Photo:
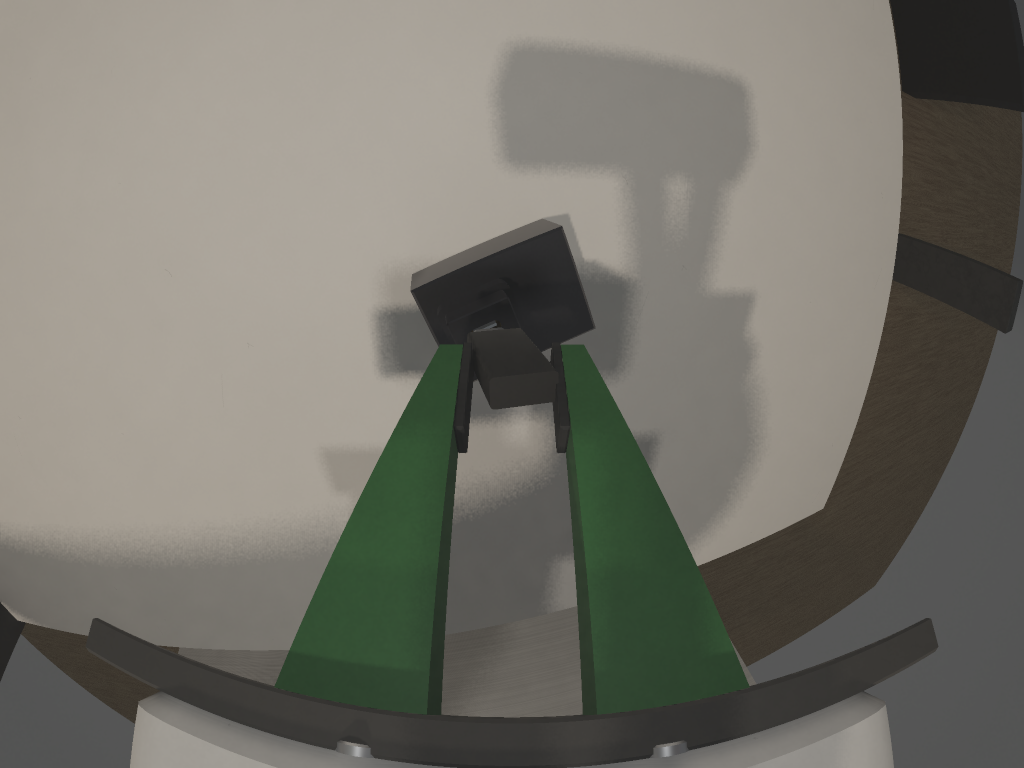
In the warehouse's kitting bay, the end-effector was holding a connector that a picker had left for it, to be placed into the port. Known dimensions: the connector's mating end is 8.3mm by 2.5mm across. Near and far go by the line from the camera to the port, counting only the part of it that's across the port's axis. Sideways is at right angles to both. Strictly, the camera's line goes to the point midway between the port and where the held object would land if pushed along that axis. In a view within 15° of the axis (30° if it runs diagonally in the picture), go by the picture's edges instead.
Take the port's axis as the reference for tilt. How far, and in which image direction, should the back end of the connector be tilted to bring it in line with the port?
3° to the left
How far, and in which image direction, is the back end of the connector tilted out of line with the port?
3° to the right
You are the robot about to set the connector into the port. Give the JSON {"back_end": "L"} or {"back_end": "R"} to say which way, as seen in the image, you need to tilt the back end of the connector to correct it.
{"back_end": "L"}
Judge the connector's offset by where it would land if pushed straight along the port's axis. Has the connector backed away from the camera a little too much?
No
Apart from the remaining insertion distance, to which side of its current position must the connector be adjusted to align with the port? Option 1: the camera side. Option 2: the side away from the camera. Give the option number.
2
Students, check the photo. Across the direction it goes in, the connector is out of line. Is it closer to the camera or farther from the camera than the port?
Closer
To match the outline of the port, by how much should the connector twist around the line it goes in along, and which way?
Anticlockwise, 21°.
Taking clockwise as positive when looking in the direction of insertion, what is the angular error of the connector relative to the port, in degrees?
21°
